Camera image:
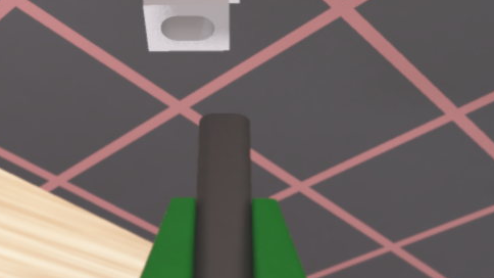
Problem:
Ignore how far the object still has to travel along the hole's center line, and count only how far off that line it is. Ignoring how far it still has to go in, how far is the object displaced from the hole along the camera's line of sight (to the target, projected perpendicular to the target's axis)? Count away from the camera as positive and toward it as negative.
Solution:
+2.8 mm
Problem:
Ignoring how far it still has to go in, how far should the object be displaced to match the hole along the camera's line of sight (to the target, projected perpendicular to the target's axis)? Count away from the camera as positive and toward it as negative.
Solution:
-2.8 mm
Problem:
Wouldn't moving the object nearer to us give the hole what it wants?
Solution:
Yes
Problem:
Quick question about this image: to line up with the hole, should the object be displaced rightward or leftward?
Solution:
It should be displaced leftward.
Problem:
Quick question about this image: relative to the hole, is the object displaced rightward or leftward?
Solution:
It's displaced rightward.
